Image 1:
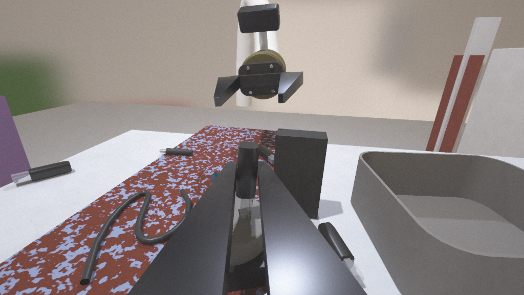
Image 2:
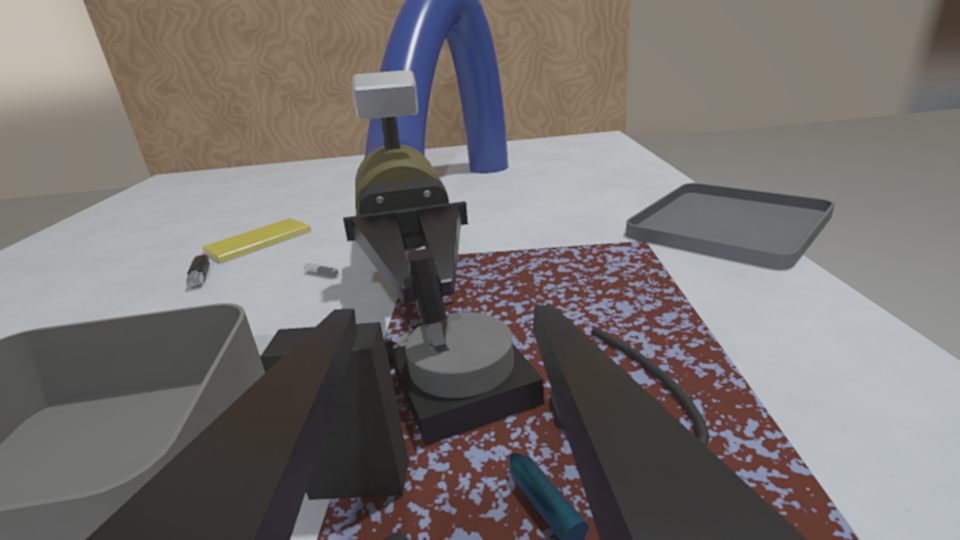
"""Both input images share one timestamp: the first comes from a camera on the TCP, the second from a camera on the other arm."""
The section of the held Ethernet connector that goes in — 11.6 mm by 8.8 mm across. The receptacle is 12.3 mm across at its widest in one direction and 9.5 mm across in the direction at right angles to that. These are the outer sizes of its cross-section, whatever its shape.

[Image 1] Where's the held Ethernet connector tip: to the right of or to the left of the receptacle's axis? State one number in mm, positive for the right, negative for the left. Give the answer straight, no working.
+0.7
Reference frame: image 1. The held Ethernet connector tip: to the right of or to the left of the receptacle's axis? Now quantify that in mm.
Right, 0.7 mm
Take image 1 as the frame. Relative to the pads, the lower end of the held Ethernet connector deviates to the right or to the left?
Left
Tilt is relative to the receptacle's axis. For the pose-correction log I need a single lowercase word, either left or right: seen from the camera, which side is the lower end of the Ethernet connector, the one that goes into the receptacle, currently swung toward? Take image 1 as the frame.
left
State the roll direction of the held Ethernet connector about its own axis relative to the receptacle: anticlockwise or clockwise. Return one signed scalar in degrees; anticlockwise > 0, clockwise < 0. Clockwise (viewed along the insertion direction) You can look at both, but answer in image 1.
-9
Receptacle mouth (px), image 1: [243, 213]
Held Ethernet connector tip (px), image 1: [244, 210]
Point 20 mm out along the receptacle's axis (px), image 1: [243, 190]
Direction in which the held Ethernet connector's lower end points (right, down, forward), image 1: [-0.08, 0.93, 0.35]
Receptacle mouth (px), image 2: [440, 346]
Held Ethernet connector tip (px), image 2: [437, 339]
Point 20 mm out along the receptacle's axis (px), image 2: [436, 316]
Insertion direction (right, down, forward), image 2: [0.09, 0.89, 0.45]
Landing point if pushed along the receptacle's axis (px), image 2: [438, 344]
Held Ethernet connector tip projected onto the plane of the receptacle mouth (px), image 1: [244, 214]
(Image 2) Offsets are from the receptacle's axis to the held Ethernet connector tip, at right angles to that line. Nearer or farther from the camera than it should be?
farther
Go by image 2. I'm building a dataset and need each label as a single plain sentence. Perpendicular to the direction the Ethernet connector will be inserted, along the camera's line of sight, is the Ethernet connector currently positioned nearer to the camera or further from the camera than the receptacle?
It is positioned further from the camera.
